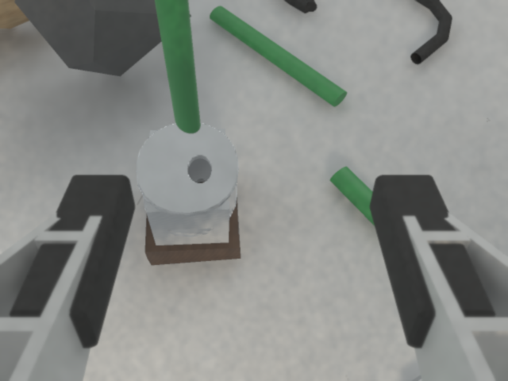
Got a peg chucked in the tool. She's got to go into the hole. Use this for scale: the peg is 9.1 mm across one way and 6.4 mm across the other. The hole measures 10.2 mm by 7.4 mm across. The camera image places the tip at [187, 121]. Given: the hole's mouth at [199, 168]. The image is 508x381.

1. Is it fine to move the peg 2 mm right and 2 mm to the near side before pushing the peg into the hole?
Not yet. Tilt the peg's tail end 3° to the near side, pivoting on its tip. Turn it 28° clockwise, as seen from its tail end. Then make that move, and guide it straight in.
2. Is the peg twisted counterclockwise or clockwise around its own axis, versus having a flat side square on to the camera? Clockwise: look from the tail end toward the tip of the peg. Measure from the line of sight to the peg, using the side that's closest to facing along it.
counterclockwise
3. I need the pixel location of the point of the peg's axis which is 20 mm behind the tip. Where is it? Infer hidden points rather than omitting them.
[180, 66]
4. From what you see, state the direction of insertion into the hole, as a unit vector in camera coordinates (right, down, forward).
[-0.06, 0.50, 0.87]
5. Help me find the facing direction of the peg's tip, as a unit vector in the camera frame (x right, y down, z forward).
[-0.03, 0.54, 0.84]
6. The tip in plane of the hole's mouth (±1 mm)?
no
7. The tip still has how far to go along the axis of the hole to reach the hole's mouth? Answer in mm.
21 mm
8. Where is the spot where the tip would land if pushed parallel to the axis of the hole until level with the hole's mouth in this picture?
[191, 163]
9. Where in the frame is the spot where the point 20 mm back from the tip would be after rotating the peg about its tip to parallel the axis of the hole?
[182, 69]
